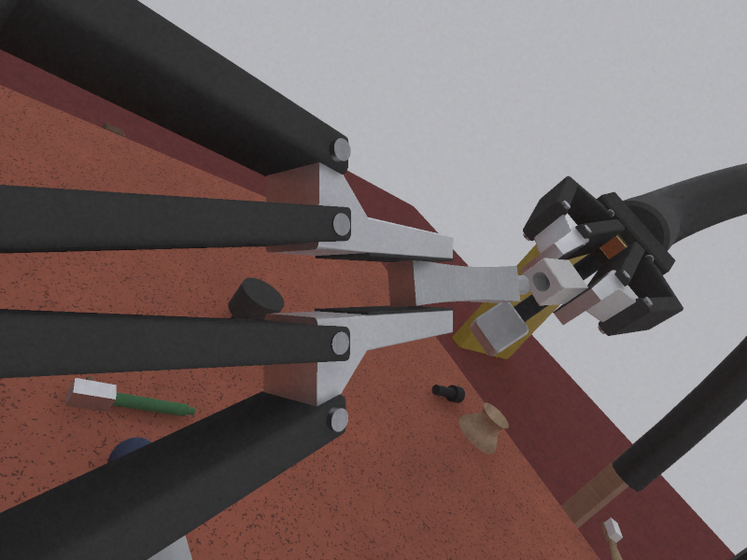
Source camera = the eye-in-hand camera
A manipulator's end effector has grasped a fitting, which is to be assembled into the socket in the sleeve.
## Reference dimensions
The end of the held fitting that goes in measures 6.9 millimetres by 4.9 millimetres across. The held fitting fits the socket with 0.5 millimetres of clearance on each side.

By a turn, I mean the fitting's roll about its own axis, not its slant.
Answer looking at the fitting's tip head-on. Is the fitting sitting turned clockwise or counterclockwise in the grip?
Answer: Clockwise

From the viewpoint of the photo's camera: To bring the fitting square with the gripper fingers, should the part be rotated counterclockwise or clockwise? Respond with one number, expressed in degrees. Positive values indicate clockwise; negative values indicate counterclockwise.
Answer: +6

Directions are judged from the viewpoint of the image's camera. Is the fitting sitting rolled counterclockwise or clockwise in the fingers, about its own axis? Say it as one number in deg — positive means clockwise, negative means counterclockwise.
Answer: -6
